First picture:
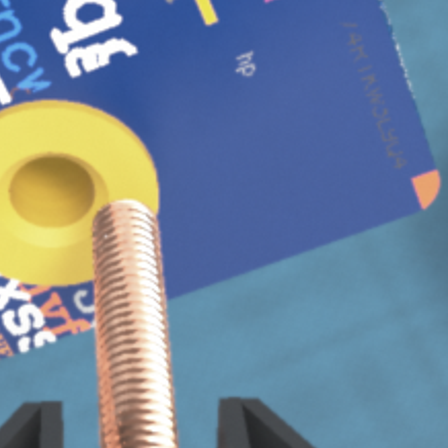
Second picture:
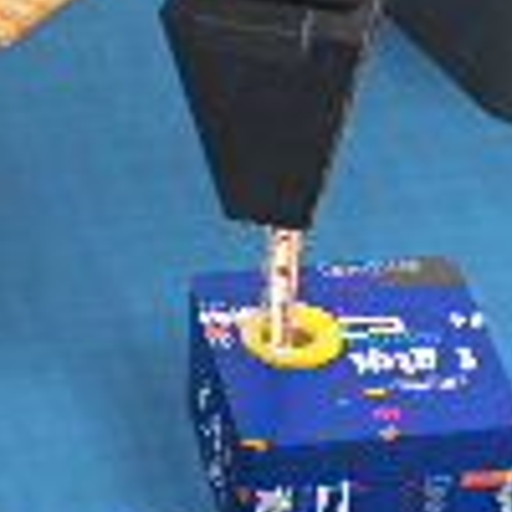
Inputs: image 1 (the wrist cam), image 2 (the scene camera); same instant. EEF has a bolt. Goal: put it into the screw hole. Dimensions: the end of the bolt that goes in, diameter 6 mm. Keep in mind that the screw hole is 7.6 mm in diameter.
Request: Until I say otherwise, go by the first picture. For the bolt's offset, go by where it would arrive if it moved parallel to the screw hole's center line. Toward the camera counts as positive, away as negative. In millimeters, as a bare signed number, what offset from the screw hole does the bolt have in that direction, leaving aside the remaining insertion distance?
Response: -1.8
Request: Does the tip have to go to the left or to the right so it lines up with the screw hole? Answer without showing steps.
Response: Left
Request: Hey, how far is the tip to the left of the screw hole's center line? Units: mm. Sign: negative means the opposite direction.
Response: -6.3
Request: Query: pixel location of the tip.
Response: (124, 225)
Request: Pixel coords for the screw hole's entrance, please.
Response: (52, 200)
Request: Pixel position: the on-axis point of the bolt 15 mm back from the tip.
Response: (131, 330)
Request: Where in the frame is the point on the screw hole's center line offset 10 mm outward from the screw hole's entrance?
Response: (52, 268)
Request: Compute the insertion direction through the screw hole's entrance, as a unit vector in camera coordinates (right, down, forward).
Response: [-0.06, -0.67, 0.74]
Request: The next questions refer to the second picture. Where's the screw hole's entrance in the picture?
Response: (291, 332)
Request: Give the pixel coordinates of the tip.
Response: (276, 343)
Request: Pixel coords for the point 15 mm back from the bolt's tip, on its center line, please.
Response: (280, 275)
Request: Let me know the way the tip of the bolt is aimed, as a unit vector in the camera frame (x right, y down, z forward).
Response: [-0.03, 0.83, 0.55]
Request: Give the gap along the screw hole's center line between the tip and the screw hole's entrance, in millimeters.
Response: 1.5
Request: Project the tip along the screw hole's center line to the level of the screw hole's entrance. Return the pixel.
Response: (275, 350)
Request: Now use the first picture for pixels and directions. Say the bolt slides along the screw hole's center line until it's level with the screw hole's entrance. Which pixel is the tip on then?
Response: (124, 215)
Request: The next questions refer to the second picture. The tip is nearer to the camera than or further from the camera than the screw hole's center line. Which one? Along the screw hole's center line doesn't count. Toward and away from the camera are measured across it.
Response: Nearer
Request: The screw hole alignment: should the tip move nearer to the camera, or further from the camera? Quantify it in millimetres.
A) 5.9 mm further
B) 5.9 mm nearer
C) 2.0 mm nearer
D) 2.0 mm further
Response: A
